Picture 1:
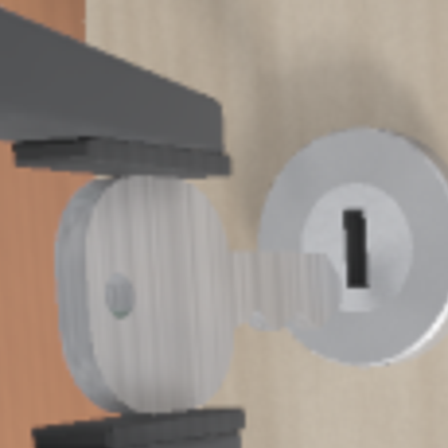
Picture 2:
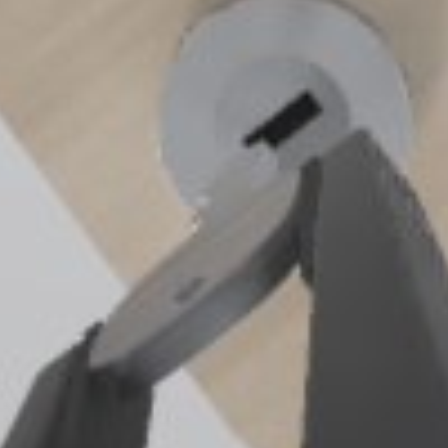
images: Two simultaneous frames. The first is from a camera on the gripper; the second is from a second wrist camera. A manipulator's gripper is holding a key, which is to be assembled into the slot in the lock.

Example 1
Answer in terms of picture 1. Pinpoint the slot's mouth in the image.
(356, 248)

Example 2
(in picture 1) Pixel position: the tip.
(333, 291)

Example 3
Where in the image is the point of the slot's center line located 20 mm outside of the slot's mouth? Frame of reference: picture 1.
(253, 246)

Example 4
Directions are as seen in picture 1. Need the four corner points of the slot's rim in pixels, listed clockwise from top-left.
(342, 209), (364, 207), (369, 287), (347, 288)

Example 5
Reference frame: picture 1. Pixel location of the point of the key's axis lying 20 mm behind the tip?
(225, 293)

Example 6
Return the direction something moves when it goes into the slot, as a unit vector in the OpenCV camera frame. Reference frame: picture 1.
[0.40, -0.12, 0.91]

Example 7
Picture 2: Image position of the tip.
(241, 166)

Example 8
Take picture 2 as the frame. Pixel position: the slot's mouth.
(282, 125)

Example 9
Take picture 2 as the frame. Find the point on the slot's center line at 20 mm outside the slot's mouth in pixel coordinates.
(268, 186)

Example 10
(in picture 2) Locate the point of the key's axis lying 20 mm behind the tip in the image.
(221, 233)

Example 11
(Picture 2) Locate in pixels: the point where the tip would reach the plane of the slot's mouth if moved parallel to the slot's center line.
(245, 152)

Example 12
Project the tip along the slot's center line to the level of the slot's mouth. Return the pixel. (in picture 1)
(356, 290)

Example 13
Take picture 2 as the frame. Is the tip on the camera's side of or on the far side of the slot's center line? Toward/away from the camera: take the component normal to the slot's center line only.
far side

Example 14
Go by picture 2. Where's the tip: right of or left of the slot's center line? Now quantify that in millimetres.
3.0 mm left

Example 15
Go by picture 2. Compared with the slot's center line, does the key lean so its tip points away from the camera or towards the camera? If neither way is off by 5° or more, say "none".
none

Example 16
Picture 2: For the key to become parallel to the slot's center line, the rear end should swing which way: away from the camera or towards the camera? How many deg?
0.0°
